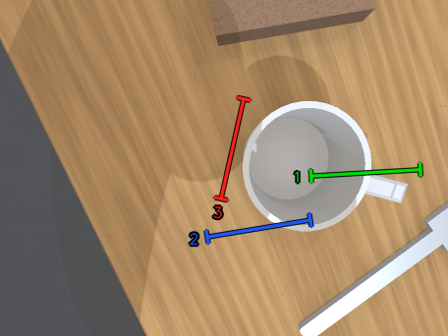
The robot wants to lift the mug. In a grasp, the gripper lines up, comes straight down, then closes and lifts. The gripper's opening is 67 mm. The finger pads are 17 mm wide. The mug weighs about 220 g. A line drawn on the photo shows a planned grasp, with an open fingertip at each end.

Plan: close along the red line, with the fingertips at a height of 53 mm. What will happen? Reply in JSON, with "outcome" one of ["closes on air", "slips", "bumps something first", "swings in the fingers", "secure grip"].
{"outcome": "slips"}
